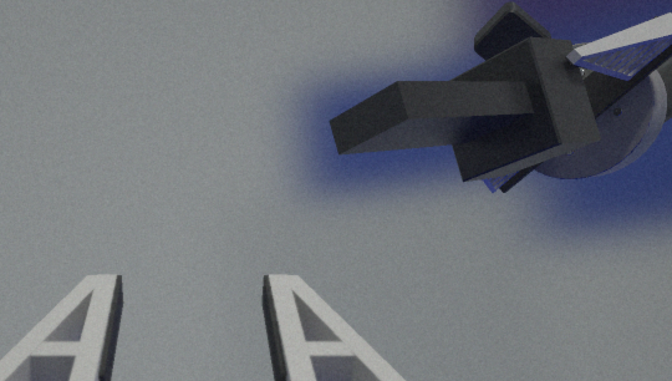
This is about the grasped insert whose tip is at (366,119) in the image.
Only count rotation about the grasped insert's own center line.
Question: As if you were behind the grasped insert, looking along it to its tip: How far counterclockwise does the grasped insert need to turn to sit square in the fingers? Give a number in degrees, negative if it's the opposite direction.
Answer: -22

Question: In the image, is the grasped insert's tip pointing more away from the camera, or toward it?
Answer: Toward
